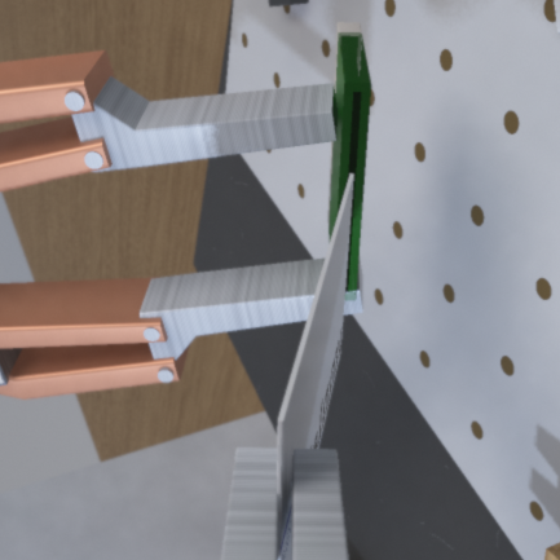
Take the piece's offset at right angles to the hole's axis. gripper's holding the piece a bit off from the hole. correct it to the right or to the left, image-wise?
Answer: to the right
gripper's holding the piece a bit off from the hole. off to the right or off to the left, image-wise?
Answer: to the left
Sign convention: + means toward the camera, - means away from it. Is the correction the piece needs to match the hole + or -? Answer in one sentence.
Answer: The correction is +.
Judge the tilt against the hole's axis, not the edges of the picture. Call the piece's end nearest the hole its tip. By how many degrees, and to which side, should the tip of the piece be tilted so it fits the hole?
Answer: 10.4° to the left
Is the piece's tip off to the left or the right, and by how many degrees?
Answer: The right, 10.4°
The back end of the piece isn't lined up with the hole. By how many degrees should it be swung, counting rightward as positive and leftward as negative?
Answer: +10.4°
